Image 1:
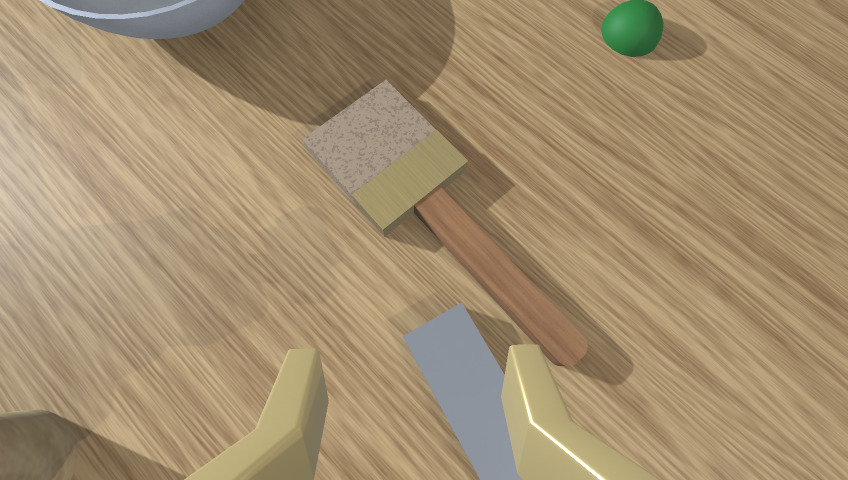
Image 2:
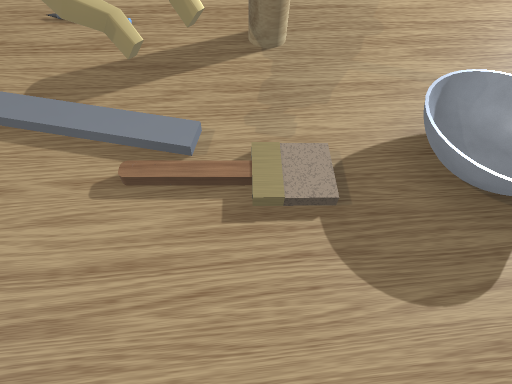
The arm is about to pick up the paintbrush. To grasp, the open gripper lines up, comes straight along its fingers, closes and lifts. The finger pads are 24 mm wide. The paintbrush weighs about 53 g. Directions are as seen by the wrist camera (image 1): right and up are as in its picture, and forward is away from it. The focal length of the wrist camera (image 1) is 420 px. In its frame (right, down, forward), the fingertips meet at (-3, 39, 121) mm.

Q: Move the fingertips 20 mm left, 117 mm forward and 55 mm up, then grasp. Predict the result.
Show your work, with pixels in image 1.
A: Open fingertips: (337, 212) and (429, 211)
Their height above the table: -1 mm
Way in: a finger hits the paintbrush at (447, 240).
Answer: A finger hits the paintbrush on the way in.

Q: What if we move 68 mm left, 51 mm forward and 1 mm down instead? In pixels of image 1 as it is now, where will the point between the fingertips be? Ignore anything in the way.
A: (251, 337)

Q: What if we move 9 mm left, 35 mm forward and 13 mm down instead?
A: (393, 381)
